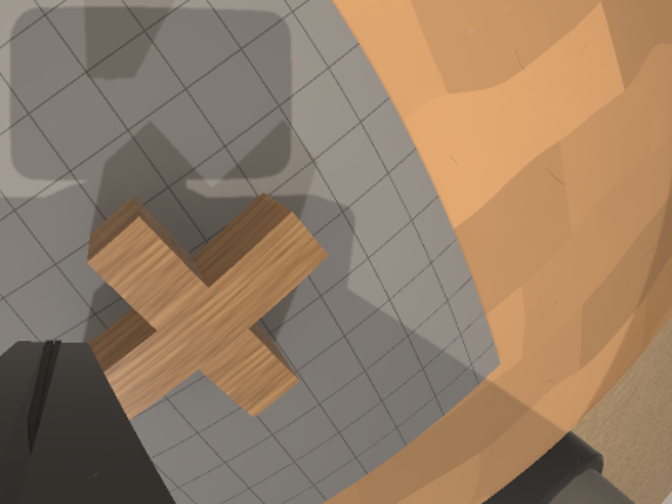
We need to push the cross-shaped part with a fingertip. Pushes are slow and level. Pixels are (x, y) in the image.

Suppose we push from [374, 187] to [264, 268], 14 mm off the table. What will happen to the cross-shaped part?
It slides along with almost no turn.
